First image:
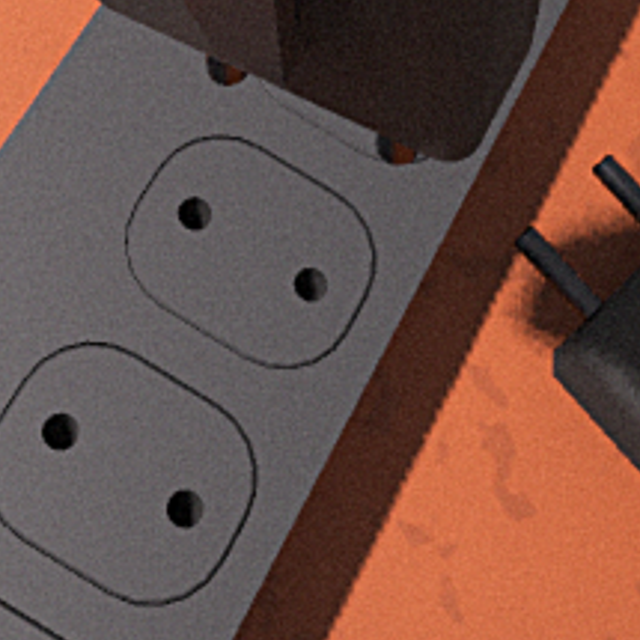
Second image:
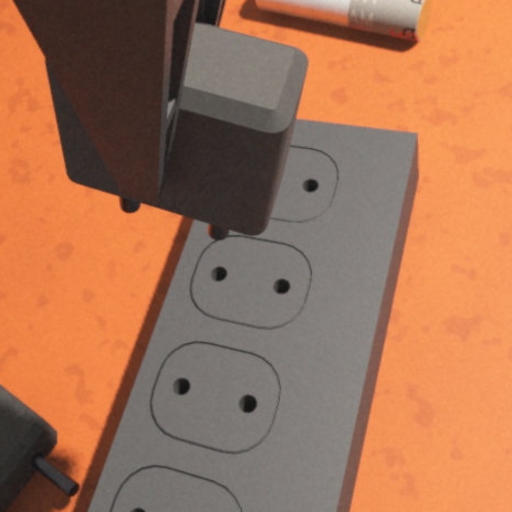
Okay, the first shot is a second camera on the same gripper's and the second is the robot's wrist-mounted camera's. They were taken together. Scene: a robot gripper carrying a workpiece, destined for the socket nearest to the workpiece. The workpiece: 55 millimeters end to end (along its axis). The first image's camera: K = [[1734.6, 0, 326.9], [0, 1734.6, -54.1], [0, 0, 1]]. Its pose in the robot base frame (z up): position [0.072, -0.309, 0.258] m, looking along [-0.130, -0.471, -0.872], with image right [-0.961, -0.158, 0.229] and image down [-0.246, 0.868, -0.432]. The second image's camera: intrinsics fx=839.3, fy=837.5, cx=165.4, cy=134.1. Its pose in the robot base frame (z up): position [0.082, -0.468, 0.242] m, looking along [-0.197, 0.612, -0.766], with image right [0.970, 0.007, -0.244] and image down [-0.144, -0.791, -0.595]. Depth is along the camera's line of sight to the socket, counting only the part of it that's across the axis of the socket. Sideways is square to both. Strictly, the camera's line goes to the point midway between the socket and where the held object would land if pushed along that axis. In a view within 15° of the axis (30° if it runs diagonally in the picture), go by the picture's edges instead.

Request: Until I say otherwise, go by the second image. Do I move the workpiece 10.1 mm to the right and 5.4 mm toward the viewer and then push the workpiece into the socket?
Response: Not yet. That move goes the wrong way. Tilt the workpiece's top 11.0° to the left and 10.0° away from the viewer, pivoting on its tip. Move the workpiece 10.1 mm to the left and 5.4 mm toward the viewer. Then slide it straight in.
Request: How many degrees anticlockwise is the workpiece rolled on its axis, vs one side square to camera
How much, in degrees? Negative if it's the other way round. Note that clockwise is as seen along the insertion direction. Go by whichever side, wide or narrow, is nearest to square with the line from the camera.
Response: -17.7
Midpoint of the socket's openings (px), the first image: x=252, y=249
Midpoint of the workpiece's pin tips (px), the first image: x=312, y=108
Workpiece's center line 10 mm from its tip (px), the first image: x=311, y=58
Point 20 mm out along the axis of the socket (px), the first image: x=282, y=206
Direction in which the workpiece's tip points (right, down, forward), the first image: [0.00, 0.55, 0.84]
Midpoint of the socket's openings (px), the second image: x=214, y=395
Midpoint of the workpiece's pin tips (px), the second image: x=173, y=218
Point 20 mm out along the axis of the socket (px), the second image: x=198, y=366
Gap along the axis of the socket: 74.9 mm
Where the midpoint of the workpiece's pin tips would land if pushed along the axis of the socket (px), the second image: x=238, y=360
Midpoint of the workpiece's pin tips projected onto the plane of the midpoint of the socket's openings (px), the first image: x=191, y=300
